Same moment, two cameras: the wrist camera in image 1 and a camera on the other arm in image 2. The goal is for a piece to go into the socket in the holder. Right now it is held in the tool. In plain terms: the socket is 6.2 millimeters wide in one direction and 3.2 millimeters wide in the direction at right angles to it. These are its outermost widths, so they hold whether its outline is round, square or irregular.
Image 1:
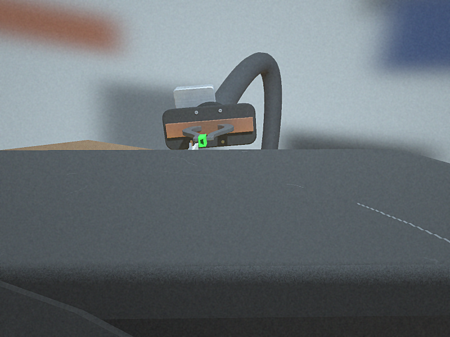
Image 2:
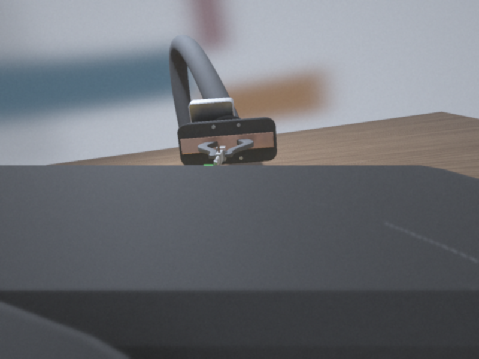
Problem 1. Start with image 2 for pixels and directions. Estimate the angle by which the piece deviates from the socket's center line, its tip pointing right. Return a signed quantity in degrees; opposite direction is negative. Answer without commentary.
0
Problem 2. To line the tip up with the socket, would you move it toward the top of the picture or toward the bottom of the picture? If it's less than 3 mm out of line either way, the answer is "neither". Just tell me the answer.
neither
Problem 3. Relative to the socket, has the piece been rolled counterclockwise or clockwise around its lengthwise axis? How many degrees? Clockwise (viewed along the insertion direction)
Hard to tell from this view: probably between 30° clockwise and 1° counterclockwise. A closer look or another angle would help.
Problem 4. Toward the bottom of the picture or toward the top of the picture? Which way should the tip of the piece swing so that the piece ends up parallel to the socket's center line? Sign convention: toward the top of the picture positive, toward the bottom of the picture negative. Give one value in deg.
0
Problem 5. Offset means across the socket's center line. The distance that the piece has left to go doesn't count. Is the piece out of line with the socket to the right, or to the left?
right
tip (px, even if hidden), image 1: [196, 145]
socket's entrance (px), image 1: [201, 142]
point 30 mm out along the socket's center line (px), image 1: [198, 147]
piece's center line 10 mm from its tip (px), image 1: [195, 148]
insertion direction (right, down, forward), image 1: [-0.01, -0.24, 0.97]
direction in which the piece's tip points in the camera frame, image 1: [-0.02, -0.24, 0.97]
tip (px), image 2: [215, 164]
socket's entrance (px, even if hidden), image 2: [208, 171]
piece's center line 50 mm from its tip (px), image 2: [220, 155]
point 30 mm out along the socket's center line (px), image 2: [213, 163]
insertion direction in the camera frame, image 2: [0.00, 0.22, -0.98]
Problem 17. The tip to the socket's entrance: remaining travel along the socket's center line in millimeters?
Hard to tell from this far: probably 8 to 29 mm. A closer look would settle it.
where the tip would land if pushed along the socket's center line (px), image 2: [212, 170]
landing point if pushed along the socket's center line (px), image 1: [199, 141]
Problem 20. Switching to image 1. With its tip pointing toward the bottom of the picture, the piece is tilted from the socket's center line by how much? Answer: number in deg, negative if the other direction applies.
0
